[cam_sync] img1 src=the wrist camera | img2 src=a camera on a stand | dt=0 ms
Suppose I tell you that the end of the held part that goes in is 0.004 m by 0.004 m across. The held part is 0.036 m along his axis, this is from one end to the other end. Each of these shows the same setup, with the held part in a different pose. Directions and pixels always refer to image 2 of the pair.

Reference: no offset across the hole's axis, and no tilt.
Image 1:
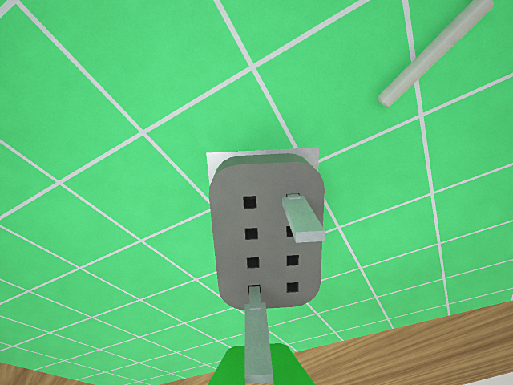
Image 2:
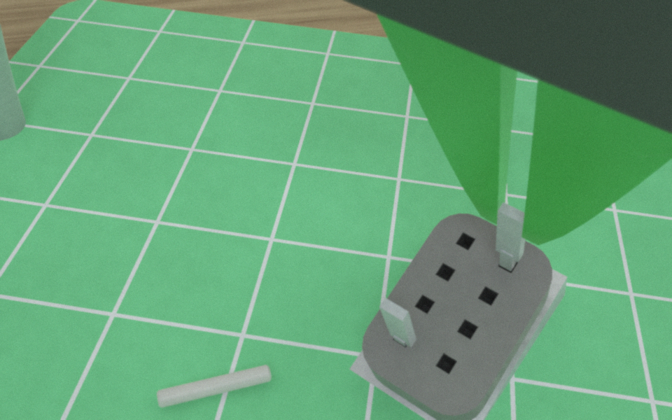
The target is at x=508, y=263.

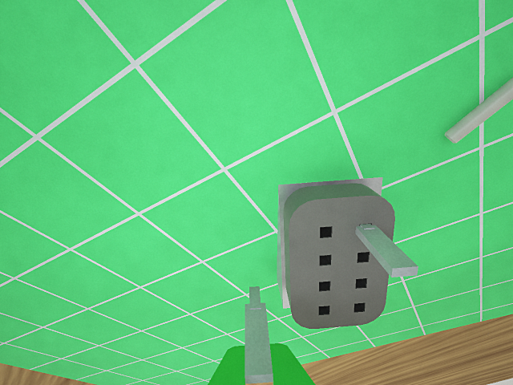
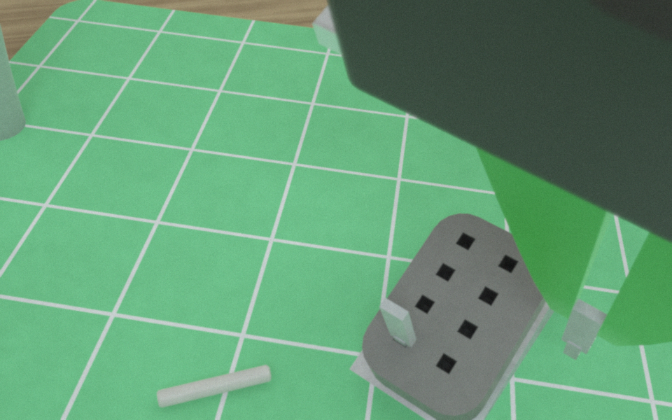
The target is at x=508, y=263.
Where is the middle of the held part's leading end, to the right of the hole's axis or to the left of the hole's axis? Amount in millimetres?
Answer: right, 23.3 mm

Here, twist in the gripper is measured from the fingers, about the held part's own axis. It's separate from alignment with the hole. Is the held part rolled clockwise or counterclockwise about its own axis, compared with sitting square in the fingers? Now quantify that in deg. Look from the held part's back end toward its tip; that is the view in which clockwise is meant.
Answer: 0°

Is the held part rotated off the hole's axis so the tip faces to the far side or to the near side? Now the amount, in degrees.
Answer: 0°

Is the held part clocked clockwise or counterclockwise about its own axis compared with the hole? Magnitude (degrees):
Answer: clockwise, 1°

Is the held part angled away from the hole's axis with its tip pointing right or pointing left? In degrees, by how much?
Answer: 0°
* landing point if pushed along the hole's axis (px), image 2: x=571, y=353
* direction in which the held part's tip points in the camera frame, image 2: [0.18, 0.44, 0.88]

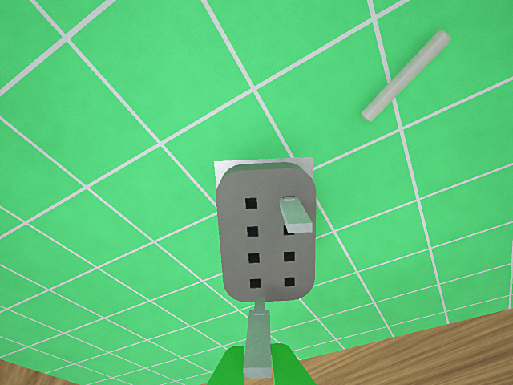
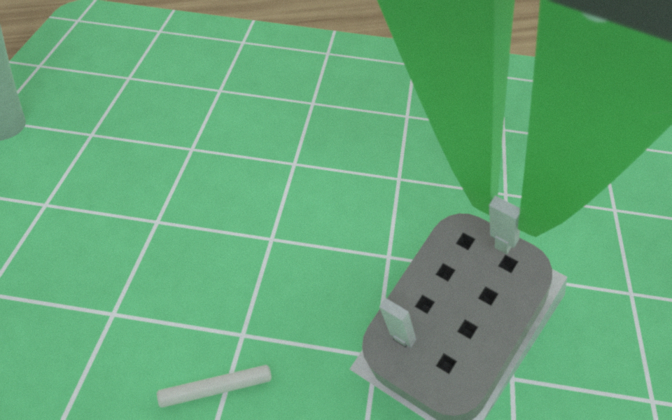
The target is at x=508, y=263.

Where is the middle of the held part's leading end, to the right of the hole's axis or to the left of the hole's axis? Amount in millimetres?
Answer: left, 1.6 mm

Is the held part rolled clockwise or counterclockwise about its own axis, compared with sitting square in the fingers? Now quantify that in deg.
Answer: 0°

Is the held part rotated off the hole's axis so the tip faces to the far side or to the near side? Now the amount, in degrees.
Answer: far side, 8°

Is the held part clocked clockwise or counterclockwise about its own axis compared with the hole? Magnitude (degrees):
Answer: 0°

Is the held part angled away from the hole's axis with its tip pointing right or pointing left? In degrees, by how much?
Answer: right, 1°
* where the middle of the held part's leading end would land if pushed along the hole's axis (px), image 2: x=503, y=260
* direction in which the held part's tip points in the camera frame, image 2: [0.22, 0.32, 0.92]

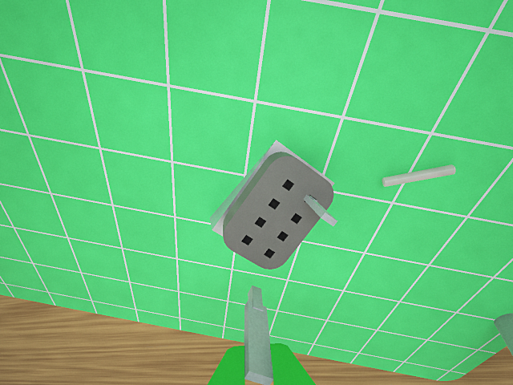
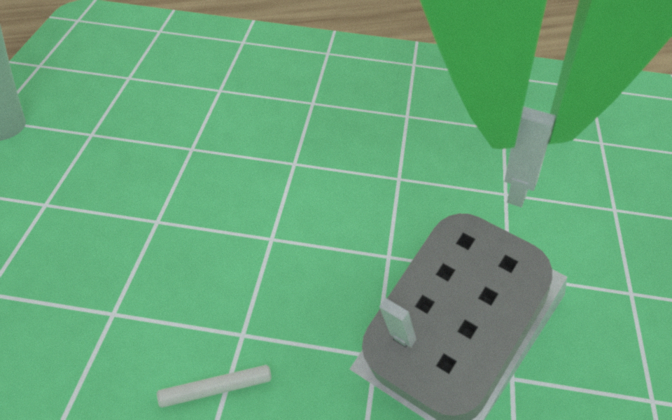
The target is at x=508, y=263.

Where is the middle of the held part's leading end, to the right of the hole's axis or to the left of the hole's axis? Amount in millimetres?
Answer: right, 0.5 mm

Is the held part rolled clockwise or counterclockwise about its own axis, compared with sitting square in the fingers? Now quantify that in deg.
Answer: clockwise, 28°

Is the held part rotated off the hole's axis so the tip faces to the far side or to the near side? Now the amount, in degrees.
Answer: near side, 3°

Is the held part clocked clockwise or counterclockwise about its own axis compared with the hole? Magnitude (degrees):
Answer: counterclockwise, 10°

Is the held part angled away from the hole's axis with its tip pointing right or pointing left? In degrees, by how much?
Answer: left, 4°
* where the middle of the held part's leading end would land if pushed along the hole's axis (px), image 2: x=510, y=260
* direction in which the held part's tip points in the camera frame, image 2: [0.11, 0.48, 0.87]

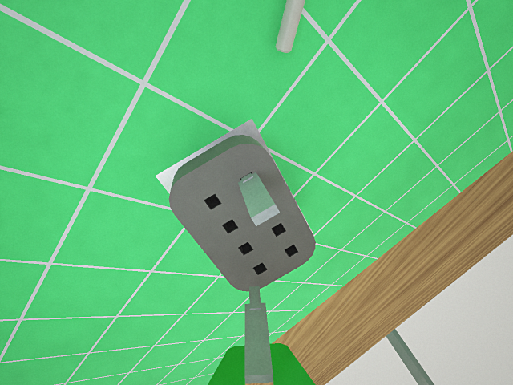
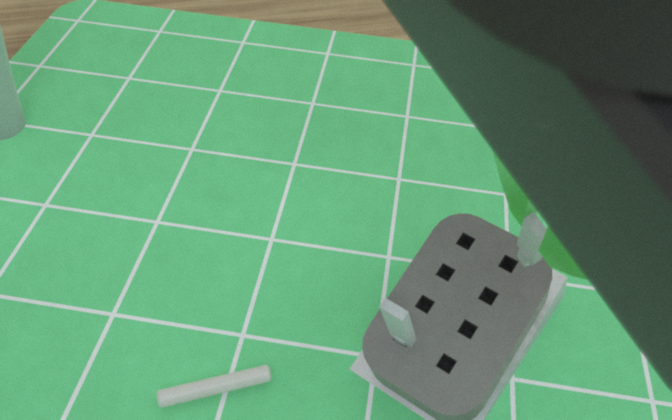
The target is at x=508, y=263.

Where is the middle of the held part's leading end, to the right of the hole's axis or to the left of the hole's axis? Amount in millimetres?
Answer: right, 5.0 mm

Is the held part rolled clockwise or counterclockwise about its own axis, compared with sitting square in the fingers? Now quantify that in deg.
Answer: 0°

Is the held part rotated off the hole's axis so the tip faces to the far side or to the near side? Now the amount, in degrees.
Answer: far side, 9°

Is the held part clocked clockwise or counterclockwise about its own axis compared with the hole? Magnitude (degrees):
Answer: clockwise, 27°

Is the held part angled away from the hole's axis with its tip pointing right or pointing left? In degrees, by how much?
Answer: left, 2°
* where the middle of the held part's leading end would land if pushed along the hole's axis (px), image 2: x=524, y=269
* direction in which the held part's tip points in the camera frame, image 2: [0.18, 0.29, 0.94]
